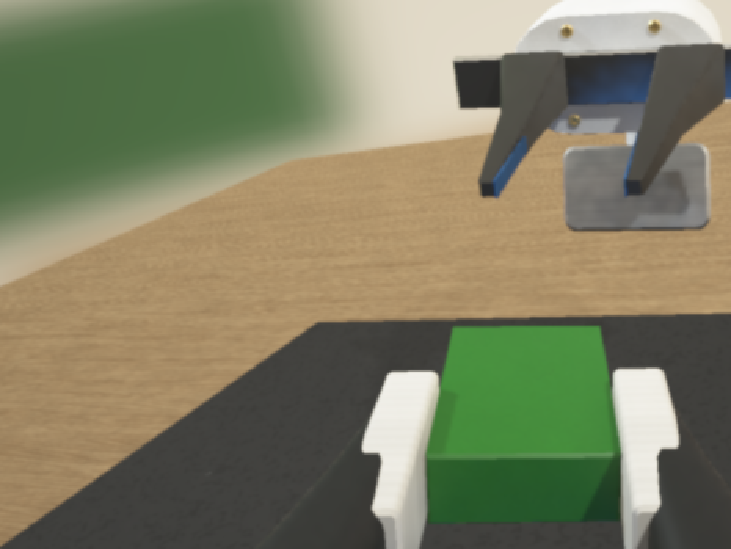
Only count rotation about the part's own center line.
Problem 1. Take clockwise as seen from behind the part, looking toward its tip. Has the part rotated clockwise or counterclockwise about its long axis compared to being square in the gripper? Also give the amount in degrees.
clockwise, 1°

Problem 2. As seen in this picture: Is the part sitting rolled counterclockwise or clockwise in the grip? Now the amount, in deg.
clockwise, 1°
